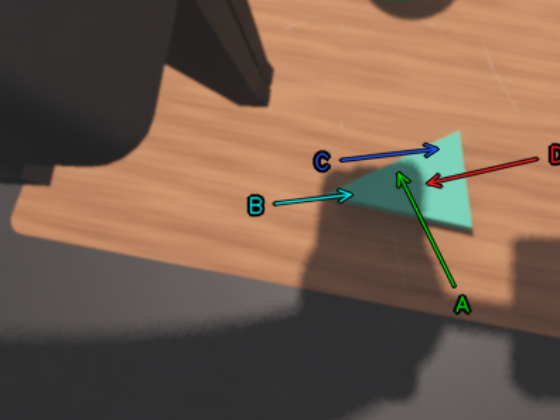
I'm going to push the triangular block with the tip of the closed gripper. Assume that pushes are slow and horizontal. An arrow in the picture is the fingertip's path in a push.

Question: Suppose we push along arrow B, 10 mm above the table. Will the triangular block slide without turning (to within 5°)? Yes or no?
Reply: Yes
